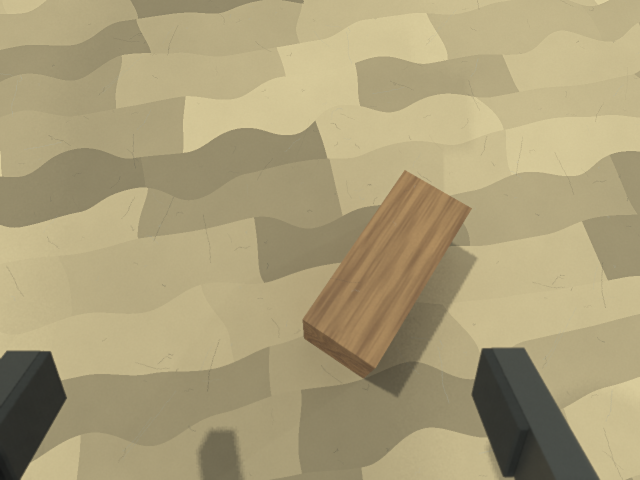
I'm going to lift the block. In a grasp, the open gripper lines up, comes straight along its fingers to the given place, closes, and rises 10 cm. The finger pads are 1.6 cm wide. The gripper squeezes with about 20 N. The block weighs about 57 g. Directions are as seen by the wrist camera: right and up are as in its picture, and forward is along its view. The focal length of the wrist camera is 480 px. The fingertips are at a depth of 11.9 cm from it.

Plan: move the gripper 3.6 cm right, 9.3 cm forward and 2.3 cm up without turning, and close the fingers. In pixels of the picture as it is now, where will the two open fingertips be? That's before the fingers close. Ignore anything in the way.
(257, 261) and (489, 261)

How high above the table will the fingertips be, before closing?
1.3 cm

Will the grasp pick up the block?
Yes.
